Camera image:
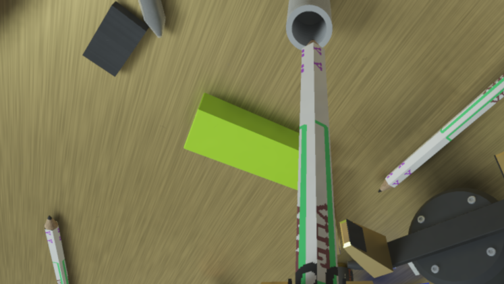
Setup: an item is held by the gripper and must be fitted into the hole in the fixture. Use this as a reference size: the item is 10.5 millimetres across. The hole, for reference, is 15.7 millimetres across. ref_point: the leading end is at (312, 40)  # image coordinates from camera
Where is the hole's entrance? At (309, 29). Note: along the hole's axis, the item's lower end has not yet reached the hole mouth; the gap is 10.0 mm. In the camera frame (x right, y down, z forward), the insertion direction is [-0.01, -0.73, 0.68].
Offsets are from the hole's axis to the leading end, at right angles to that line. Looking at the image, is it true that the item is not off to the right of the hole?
No
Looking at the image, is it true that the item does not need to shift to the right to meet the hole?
Yes
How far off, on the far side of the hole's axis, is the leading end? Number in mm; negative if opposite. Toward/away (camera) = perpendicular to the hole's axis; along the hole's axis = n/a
+0.3
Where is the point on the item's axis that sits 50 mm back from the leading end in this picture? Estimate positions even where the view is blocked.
(313, 107)
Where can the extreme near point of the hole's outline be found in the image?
(309, 11)
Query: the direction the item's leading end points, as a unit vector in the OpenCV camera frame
[-0.02, -0.74, 0.68]
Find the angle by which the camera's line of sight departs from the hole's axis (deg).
23°
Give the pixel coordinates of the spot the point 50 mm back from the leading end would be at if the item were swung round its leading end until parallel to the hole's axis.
(313, 107)
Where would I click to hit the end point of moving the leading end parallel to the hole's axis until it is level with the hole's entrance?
(312, 30)
